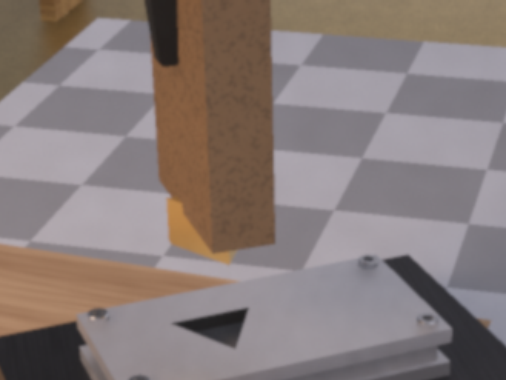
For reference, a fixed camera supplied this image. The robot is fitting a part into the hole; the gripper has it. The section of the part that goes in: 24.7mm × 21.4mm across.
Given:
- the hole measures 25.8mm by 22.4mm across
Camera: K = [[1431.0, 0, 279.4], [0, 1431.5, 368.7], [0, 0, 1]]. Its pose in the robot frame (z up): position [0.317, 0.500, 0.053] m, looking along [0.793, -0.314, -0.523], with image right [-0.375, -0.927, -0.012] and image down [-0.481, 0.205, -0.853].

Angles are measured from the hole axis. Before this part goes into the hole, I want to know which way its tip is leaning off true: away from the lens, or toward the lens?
Toward the lens

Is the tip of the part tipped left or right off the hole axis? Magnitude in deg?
0°

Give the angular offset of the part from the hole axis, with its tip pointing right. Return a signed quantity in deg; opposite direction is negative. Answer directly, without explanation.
0

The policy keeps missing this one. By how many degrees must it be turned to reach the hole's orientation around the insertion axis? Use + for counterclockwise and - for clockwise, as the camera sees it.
3°

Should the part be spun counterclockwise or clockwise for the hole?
Counterclockwise

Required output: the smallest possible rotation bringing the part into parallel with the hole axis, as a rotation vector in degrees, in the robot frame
[-1, -2, 0]

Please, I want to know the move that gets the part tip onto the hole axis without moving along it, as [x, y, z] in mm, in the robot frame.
[0.1, 0.1, 0.0]

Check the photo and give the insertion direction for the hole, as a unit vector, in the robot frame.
[0.00, 0.00, -1.00]

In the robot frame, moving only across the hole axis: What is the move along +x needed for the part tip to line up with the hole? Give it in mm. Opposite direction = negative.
0
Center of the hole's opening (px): (218, 326)
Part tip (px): (215, 247)
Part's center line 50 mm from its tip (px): (208, 82)
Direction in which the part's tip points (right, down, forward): [0.02, 0.87, 0.49]
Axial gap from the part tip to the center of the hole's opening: 27 mm
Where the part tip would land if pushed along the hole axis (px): (218, 326)
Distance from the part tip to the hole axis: 0 mm
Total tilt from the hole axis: 2°
